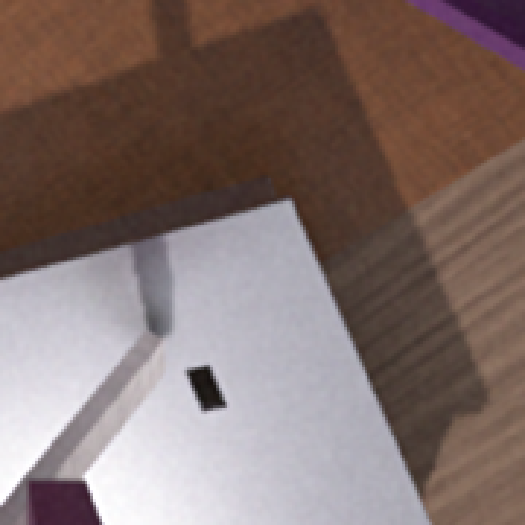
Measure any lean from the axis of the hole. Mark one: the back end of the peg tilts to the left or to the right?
left
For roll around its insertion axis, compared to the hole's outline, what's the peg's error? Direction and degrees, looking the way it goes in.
Clockwise 23°
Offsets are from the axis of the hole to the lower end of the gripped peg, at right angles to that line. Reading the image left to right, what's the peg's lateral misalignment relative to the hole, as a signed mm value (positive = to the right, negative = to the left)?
-9 mm
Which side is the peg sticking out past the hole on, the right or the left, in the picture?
left
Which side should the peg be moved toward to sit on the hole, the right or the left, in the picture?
right
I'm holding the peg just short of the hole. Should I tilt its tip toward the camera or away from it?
Away from the camera.
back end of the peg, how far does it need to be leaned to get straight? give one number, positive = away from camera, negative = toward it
-15°
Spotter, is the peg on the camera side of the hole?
Yes
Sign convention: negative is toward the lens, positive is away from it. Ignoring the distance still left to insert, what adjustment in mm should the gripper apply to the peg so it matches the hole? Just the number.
8
